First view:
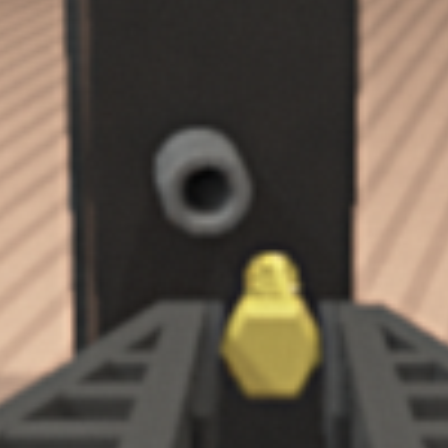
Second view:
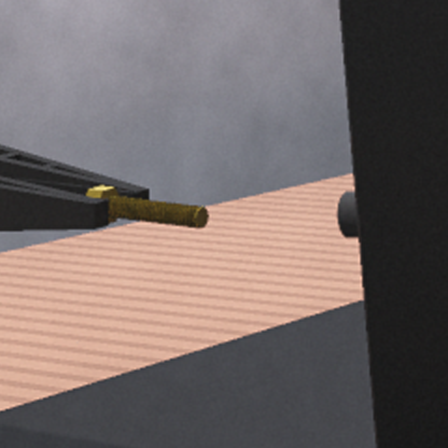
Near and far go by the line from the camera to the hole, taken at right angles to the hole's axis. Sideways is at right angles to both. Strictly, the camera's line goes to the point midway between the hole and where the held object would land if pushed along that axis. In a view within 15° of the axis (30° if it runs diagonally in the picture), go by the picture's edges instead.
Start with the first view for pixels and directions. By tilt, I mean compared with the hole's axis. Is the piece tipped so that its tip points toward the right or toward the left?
Its tip points toward the right.
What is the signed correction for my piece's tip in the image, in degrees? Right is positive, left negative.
-5.3°
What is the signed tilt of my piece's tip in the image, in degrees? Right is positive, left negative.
5.3°
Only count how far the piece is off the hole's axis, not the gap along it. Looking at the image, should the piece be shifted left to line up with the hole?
Yes
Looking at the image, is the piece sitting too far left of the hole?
No
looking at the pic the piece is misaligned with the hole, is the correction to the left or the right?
to the left
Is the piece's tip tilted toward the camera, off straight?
No.
